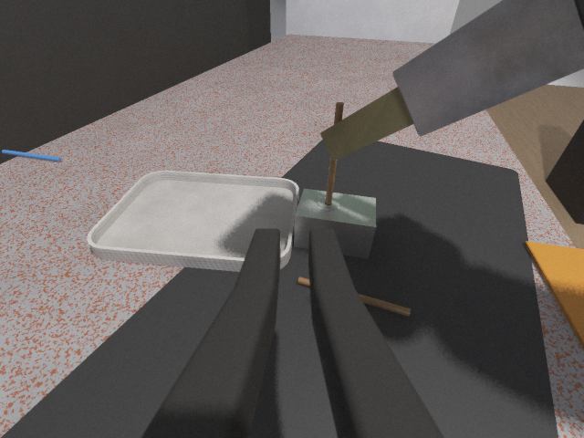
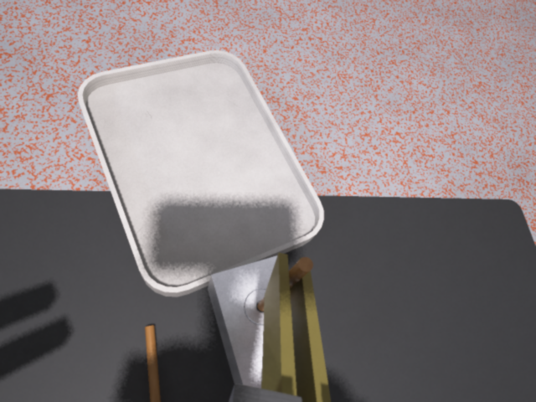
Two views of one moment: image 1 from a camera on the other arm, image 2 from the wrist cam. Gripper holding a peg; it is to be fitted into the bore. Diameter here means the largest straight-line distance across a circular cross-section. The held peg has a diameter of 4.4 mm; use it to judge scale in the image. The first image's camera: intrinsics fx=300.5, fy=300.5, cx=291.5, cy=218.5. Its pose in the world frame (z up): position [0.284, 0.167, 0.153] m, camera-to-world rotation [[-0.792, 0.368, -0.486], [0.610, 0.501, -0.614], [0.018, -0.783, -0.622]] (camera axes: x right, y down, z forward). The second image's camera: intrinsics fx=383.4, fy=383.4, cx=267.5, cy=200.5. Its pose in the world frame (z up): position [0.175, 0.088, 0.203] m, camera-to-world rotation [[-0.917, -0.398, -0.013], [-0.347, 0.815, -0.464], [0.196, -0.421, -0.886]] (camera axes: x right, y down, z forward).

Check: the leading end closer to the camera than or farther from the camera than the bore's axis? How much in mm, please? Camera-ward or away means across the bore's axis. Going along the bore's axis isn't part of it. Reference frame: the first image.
farther, 0.1 mm
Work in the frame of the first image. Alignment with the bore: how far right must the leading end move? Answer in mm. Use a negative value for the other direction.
0.1
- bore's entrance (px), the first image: [328, 202]
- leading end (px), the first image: [328, 202]
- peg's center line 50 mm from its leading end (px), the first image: [336, 134]
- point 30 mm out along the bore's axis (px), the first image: [332, 164]
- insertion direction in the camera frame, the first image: [-0.02, 0.78, 0.62]
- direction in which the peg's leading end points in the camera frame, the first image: [-0.02, 0.78, 0.62]
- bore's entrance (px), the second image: [262, 306]
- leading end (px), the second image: [262, 306]
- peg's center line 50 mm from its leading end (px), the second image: [290, 279]
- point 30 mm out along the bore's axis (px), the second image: [276, 292]
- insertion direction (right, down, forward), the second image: [-0.20, 0.42, 0.89]
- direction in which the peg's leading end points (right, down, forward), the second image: [-0.20, 0.42, 0.89]
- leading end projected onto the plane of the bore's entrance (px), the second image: [262, 306]
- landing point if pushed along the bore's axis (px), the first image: [328, 202]
